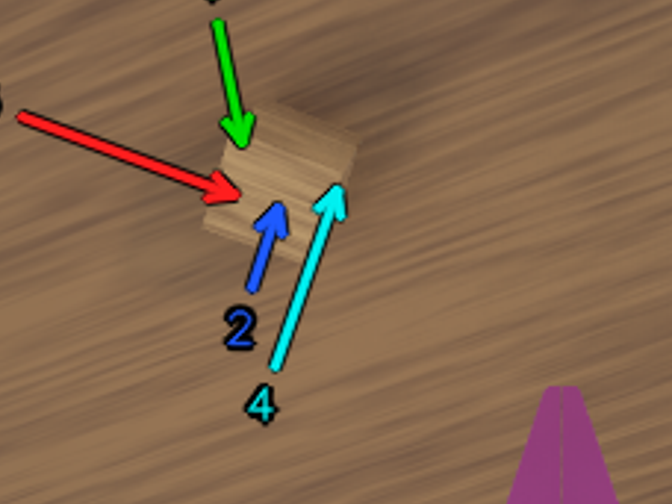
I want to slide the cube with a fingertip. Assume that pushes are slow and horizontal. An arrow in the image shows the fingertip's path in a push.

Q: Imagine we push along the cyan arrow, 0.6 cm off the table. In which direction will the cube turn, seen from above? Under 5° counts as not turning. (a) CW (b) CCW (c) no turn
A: b
